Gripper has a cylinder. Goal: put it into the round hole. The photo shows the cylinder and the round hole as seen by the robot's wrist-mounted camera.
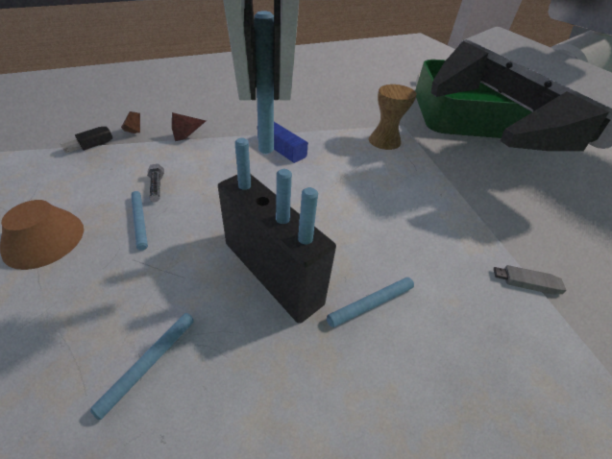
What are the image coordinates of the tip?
(266, 151)
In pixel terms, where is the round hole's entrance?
(262, 201)
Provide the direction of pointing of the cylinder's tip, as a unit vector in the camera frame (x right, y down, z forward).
[0.00, 0.75, 0.66]
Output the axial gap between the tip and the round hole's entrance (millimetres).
35.8 mm
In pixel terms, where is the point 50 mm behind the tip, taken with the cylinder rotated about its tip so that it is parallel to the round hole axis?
(264, 45)
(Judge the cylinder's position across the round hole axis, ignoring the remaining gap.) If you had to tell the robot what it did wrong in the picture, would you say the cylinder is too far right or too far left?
I'd say it's too far right.
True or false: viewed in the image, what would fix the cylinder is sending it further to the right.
False
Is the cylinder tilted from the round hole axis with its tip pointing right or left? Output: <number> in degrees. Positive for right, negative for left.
0.0
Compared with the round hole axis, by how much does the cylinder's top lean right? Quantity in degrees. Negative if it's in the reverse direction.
0.0
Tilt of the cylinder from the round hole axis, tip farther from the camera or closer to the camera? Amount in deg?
0.0 degrees
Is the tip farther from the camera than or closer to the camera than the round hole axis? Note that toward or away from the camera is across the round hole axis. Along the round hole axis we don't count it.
closer
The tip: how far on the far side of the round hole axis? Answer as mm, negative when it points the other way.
-2.4
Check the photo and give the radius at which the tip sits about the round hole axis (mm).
3.4 mm
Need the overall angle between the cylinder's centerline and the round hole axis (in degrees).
0.0 degrees
